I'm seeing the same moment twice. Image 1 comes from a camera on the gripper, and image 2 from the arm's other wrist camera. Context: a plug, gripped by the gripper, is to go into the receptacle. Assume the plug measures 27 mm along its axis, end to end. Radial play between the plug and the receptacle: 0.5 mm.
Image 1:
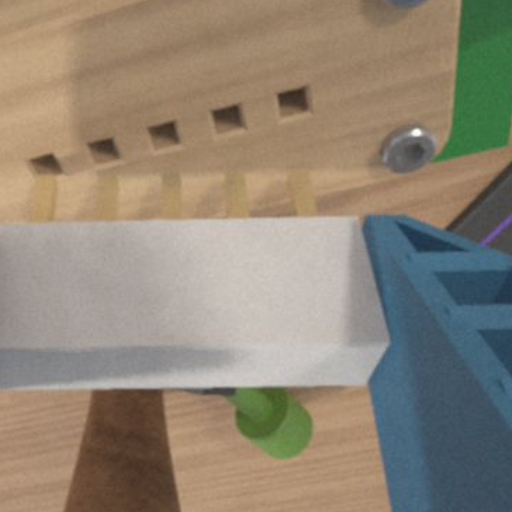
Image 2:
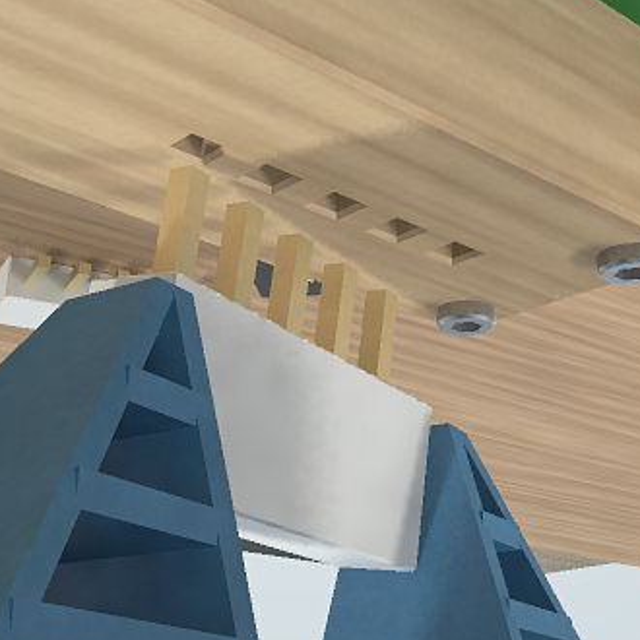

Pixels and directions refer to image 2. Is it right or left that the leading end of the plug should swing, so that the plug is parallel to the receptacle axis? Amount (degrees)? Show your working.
Leading end at x=296, y=239
20 mm back along its center line: x=266, y=451
If it were straight, that would be at x=291, y=449
The difference has a component of 26.0 px left
At about 11.42 px/mm, that's 26.0 / 11.42 = 2.3 mm
Its tail end leans asin(2.3 / 20) = 7° that way, so its leading end points right
Answer: Left, 7 degrees
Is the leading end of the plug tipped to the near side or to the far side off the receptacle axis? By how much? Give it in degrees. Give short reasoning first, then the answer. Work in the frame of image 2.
If it were straight, the plug would be seen about 66° from end-on
It's seen about 70° from end-on
Its tail end leans 70 - 66 = 4° to the far side, so its leading end points to the near side
Answer: Near side, 4 degrees
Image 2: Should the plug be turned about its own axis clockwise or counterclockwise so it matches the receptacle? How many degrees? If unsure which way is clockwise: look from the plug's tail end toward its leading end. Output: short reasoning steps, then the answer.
Across its leading end, its midline runs from x=285, y=240 to x=306, y=238
Matched to the receptacle, that would run from x=287, y=241 to x=304, y=236
So it's rolled about 15° clockwise
Answer: Counterclockwise, 15 degrees
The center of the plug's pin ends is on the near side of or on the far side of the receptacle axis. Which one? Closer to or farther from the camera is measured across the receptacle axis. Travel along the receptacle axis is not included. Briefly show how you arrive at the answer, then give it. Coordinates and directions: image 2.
Image 2: leading end at x=296, y=239, receptacle at x=335, y=206
Image 1: leading end at x=171, y=179, receptacle at x=164, y=138
Let g be the gap along the axis, d the offset away from image 2's camera, and s the offset to the right in image 2
s ≈ -3.6 mm
In image 2 it looks 3.1 mm out along the axis: 0.91 g + 0.42 d + 0.01 s = 3.1
In image 1 it looks 0.9 mm across the axis (right is positive): 0.84 d + 0.54 s = 0.9
Solving: g = 1.9 mm, d = 3.4 mm
Answer: Far side
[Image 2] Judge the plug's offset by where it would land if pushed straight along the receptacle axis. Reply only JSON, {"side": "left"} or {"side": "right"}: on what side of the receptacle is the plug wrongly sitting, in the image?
{"side": "left"}
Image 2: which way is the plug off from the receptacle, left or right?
left
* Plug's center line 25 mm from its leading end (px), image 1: x=174, y=351
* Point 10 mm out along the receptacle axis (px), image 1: x=164, y=188
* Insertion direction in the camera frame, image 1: [0.00, -0.74, 0.68]
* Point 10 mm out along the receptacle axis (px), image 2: x=334, y=308
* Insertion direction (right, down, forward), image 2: [0.02, -0.91, 0.41]
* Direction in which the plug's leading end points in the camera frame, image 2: [0.13, -0.93, 0.34]
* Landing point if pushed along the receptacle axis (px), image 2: x=296, y=220
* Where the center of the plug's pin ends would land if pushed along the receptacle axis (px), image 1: x=171, y=170
